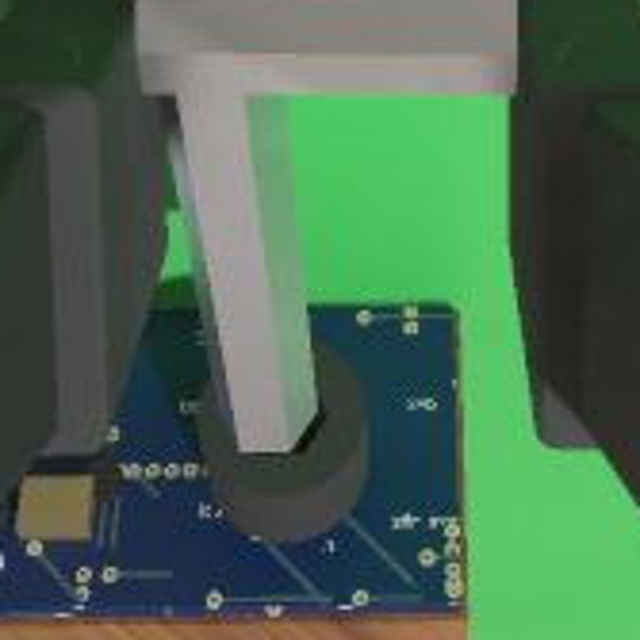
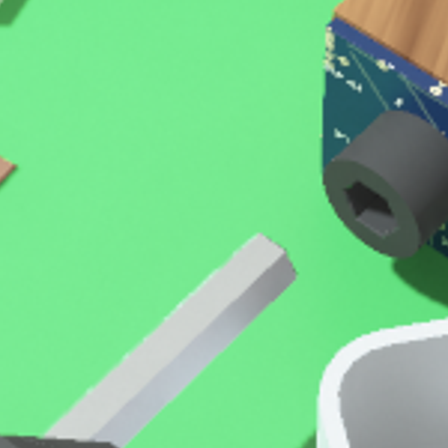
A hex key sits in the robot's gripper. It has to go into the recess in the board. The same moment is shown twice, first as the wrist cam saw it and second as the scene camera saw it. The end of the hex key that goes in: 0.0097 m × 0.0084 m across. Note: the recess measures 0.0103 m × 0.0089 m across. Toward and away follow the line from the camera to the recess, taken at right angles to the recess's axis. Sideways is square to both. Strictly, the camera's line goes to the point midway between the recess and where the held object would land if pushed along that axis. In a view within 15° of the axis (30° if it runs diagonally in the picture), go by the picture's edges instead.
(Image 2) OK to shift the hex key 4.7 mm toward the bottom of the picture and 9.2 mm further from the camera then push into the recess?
Yes. It's already straight, so go ahead.
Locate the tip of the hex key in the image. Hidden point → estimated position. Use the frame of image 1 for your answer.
x=268, y=412
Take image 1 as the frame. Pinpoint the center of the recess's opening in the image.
x=281, y=413
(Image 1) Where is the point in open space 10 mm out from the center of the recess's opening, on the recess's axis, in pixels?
x=276, y=371
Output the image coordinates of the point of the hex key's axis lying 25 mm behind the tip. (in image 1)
x=249, y=286
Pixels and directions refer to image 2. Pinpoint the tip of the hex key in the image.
x=274, y=256
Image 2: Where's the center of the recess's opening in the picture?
x=370, y=209
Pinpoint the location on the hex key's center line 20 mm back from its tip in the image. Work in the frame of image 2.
x=181, y=346
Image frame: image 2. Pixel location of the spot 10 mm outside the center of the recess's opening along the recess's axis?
x=328, y=250
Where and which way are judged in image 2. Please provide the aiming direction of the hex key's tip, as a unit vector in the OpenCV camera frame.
[0.64, -0.54, 0.54]
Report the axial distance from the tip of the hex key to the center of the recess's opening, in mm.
22.0
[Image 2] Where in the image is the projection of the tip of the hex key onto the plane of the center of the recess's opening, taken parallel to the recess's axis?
x=371, y=164
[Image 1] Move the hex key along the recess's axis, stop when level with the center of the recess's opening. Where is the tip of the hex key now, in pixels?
x=281, y=505
